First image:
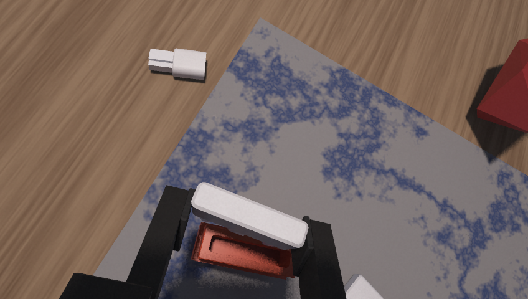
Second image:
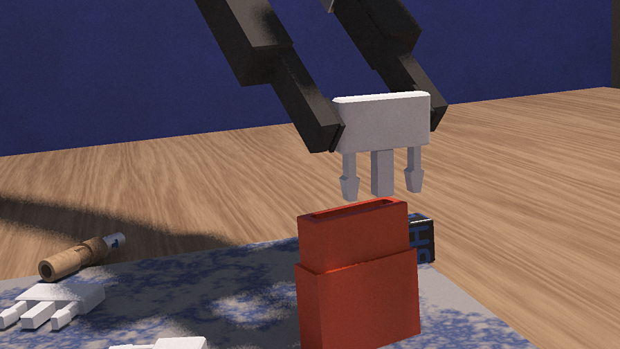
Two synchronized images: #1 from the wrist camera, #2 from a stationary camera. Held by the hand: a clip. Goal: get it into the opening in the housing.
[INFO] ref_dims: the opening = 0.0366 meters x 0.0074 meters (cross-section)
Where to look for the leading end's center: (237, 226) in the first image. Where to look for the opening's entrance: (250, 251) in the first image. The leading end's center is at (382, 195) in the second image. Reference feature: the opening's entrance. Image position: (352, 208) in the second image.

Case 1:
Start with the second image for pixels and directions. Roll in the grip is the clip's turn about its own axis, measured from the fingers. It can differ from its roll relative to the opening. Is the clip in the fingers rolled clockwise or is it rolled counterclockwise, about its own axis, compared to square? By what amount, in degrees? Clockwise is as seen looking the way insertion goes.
8.6° clockwise
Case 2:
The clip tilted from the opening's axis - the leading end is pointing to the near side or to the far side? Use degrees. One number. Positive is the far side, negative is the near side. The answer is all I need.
+0.7
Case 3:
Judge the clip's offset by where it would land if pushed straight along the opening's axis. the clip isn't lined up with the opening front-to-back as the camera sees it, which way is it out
forward, toward the camera
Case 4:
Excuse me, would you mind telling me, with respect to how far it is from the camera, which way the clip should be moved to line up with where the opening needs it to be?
Farther from the camera
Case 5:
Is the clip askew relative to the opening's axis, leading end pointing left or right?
Left
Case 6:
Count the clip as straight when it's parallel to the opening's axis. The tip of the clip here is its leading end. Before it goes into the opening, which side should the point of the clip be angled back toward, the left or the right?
It should be angled back toward the right.
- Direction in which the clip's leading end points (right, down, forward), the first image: [-0.18, 0.31, 0.93]
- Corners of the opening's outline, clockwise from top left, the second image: (308, 216), (384, 198), (395, 201), (318, 219)
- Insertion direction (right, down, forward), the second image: [0.08, 0.97, 0.21]
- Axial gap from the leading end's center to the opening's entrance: 5 mm
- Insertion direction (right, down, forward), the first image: [-0.21, 0.26, 0.94]
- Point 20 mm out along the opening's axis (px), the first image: (259, 252)
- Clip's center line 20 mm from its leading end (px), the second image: (382, 145)
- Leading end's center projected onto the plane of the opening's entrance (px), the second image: (383, 208)
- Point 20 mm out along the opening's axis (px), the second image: (349, 160)
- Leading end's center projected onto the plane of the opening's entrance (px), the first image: (236, 227)
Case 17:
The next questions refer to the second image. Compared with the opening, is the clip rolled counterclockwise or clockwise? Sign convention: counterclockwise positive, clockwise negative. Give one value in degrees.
-8.5
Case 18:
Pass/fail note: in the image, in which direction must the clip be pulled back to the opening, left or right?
Left
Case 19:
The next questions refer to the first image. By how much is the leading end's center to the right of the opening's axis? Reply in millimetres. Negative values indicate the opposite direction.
-7
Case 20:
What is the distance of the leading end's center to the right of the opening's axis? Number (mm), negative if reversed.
-7
